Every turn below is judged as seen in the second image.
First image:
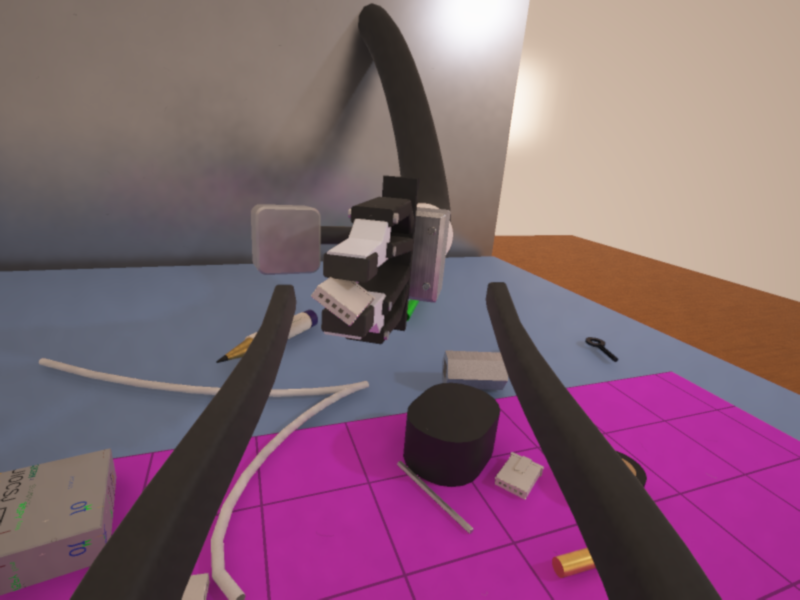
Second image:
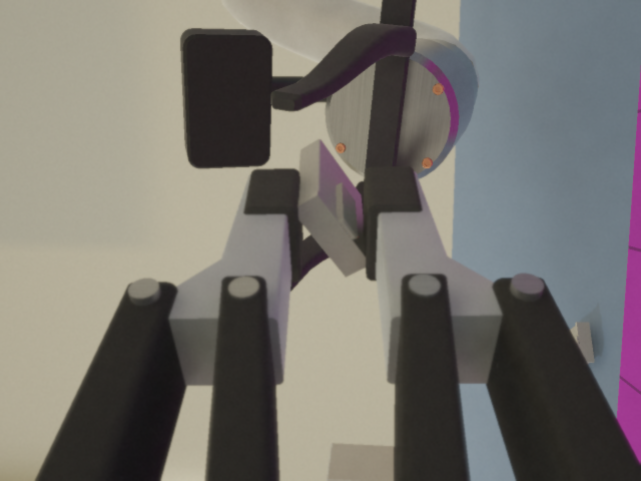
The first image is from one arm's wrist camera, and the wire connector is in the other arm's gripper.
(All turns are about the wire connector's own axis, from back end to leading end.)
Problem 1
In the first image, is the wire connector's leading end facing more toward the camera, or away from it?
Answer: toward

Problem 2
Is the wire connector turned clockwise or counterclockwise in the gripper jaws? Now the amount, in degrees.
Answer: 31.8 degrees counterclockwise
